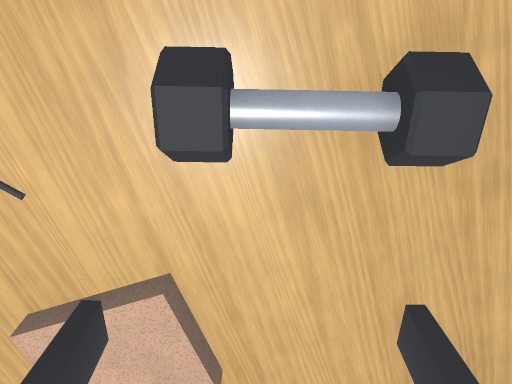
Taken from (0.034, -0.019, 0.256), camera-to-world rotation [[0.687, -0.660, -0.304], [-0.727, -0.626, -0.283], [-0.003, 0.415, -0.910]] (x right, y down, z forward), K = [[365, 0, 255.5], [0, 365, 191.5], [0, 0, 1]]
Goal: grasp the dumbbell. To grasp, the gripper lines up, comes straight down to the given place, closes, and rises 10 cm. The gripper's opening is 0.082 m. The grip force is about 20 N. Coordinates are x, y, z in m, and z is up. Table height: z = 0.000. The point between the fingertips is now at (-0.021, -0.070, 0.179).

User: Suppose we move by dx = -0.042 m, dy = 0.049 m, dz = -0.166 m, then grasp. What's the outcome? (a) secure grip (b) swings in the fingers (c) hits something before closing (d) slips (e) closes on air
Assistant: c

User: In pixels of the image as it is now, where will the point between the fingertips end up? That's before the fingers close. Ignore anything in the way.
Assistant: (162, 140)

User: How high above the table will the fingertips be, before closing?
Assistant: 0.014 m

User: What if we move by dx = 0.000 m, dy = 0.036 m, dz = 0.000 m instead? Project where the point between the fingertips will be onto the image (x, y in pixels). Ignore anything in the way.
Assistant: (149, 248)

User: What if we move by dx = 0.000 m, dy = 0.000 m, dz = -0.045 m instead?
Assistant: (254, 236)

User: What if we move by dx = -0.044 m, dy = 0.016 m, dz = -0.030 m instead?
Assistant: (141, 306)

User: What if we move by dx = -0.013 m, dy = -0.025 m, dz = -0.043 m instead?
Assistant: (277, 295)

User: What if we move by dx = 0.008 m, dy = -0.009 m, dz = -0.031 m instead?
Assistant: (287, 259)

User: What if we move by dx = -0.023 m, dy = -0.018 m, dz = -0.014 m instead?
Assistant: (245, 357)

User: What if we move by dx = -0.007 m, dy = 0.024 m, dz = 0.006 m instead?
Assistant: (160, 307)
